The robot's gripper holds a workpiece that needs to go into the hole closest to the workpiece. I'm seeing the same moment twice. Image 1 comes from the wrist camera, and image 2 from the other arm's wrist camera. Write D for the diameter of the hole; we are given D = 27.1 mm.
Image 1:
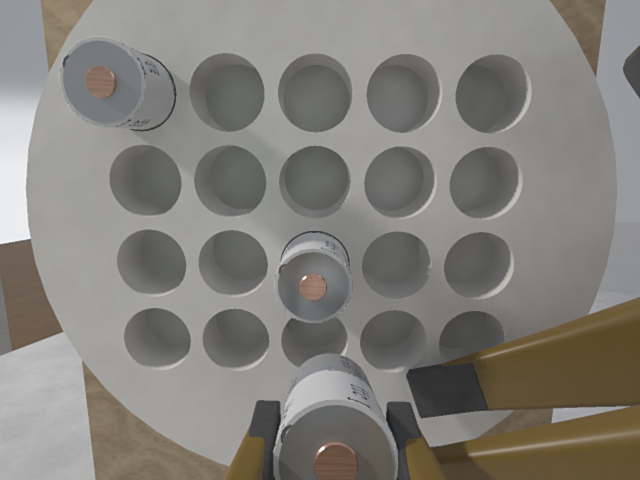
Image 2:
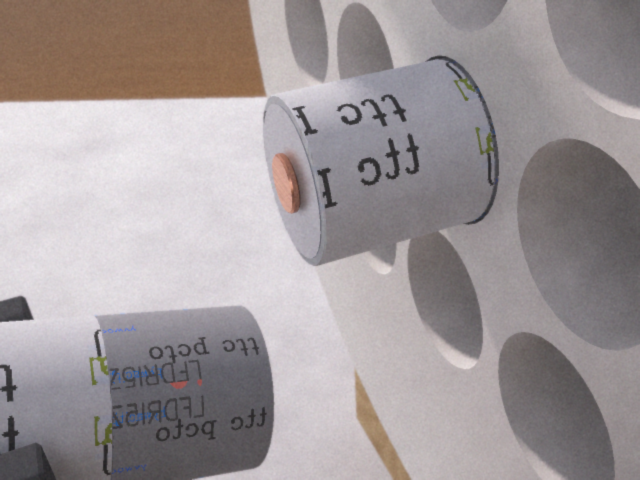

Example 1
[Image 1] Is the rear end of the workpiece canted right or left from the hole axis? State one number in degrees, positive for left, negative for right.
0
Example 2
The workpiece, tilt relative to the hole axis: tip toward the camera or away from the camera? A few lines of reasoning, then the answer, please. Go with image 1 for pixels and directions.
If it were straight, the workpiece would be seen about 31° from end-on
It's seen about 15° from end-on
Its rear end leans 31 - 15 = 16° toward the camera, so its tip points away from the camera
=> away
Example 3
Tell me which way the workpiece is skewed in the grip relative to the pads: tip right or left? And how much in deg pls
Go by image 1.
left, 1°
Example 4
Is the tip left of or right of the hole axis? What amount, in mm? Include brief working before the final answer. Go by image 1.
Tip at (329, 394), hole at (314, 341)
Gap along the axis ≈ 39.5 mm
Pushed straight in, it lands at (328, 340)
Its miss has a component of 13.9 px right
Scale that way ≈ 2.48 px/mm
Offset = 13.9 / 2.48 = 5.6 mm
=> right, 5.6 mm
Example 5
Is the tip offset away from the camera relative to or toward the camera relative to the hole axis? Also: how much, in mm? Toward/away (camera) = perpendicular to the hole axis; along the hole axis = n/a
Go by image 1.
toward, 0.2 mm
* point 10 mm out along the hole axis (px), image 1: (314, 352)
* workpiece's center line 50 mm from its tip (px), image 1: (335, 463)
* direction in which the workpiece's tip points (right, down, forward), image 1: [0.00, 0.07, 1.00]
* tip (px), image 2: (245, 385)
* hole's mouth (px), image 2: (442, 297)
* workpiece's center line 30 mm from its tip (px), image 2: (48, 409)
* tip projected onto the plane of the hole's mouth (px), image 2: (458, 315)
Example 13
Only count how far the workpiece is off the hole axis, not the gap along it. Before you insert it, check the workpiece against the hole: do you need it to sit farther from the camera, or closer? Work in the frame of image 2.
Farther
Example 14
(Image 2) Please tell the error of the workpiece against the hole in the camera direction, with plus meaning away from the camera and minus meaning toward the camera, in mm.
-4.1 mm
